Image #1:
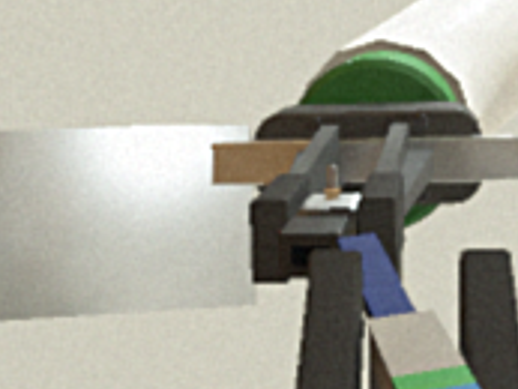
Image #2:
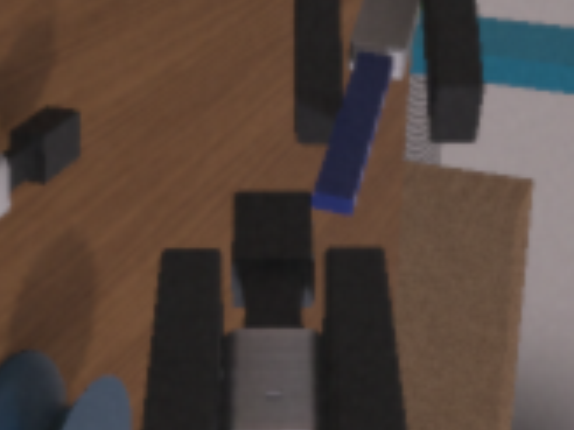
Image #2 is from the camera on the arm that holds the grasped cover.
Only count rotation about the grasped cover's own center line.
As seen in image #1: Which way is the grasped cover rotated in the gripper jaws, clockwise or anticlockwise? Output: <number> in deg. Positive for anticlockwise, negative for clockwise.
0.0
